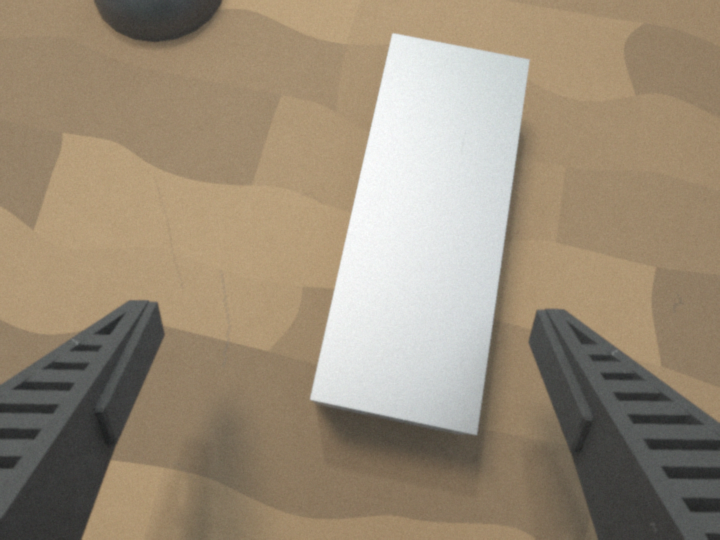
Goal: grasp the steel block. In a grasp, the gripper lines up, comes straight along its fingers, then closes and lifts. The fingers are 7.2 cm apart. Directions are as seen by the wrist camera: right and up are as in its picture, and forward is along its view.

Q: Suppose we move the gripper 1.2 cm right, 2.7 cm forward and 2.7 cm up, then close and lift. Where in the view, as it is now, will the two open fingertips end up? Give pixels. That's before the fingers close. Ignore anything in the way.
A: (250, 196) and (545, 203)

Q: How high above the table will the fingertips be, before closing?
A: 1.5 cm

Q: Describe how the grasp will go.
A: It's held firmly, and lifts cleanly.

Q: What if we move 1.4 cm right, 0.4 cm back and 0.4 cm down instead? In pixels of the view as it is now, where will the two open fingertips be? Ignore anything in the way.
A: (228, 339) and (609, 346)

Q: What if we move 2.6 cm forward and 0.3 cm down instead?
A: (198, 322) and (496, 328)
